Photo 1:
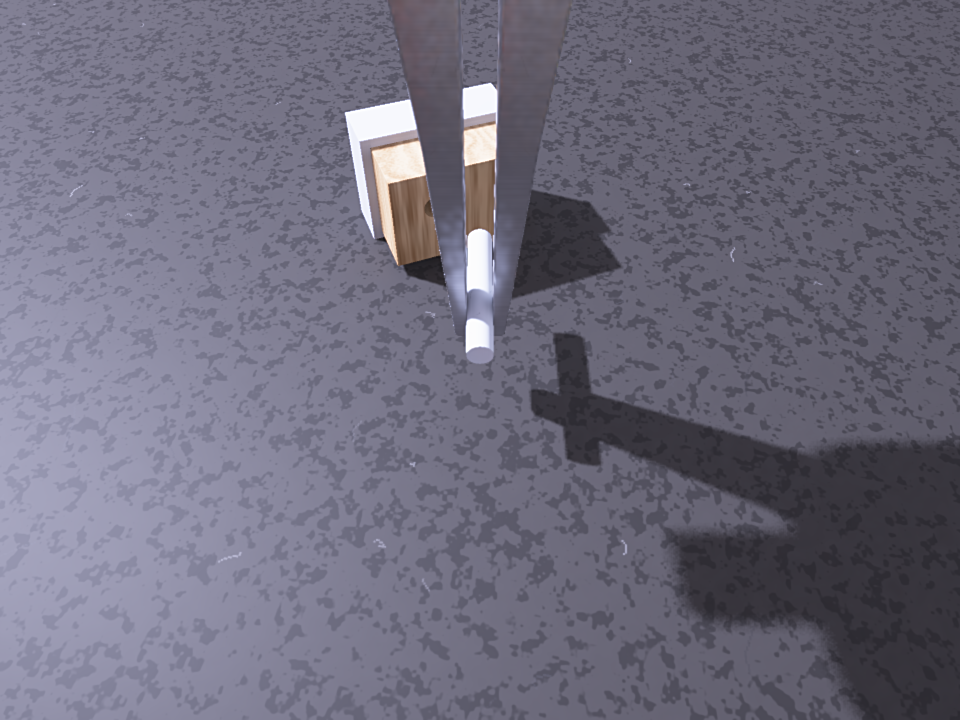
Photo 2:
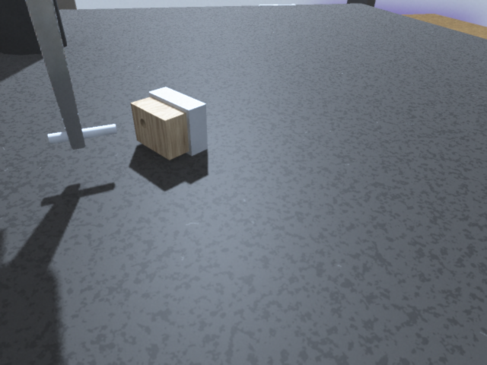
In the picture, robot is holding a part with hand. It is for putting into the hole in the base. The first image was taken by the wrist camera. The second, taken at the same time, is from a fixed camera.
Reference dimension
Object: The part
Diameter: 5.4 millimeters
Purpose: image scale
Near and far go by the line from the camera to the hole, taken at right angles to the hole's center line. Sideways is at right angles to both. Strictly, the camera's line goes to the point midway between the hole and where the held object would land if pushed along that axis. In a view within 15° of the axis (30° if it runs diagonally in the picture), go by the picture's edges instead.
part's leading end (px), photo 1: (479, 238)
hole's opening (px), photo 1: (436, 206)
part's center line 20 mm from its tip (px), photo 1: (479, 301)
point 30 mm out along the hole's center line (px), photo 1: (479, 285)
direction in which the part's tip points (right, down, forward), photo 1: [0.00, -0.77, 0.63]
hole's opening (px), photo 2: (143, 123)
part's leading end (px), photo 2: (116, 128)
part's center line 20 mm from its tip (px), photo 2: (78, 134)
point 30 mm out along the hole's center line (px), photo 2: (98, 139)
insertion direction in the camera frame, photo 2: [0.68, -0.41, 0.61]
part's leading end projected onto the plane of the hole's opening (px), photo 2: (145, 118)
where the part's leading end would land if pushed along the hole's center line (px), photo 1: (450, 188)
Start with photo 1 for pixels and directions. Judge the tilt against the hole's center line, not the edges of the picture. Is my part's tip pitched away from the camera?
Yes.
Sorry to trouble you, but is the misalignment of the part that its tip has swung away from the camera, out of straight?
Yes
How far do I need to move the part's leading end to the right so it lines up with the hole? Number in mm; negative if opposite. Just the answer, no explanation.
-5.4
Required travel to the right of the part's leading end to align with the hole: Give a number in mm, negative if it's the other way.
-5.4
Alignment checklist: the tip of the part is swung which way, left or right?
right
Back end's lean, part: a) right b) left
b
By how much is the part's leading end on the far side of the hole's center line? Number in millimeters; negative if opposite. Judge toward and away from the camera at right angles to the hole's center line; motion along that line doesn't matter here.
-2.9
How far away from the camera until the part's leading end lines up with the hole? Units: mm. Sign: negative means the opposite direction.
2.9
